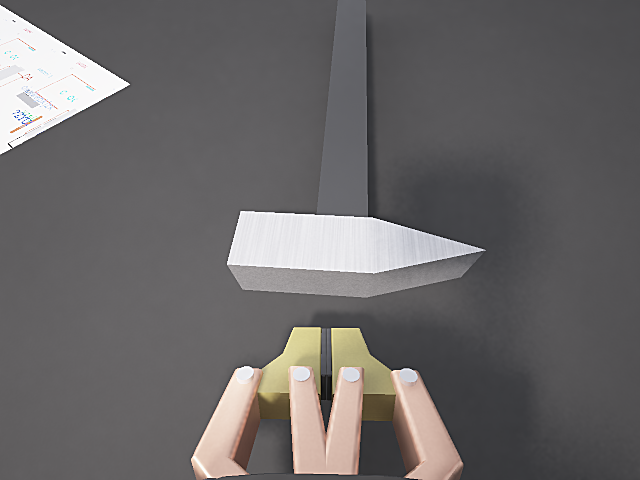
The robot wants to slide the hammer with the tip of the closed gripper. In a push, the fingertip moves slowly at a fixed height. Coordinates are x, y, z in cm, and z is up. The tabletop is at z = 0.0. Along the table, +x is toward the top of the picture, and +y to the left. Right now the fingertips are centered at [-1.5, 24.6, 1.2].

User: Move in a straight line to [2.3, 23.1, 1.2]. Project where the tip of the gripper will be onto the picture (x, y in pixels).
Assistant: [360, 243]

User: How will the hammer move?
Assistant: It slides, and turns counterclockwise by about 5° (seen from above).
